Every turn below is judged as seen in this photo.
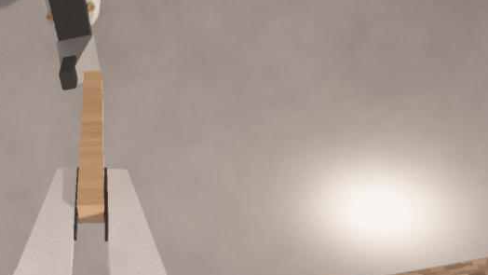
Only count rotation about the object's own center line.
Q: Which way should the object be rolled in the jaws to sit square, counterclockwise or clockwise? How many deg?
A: clockwise, 4°
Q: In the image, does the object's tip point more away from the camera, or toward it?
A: away
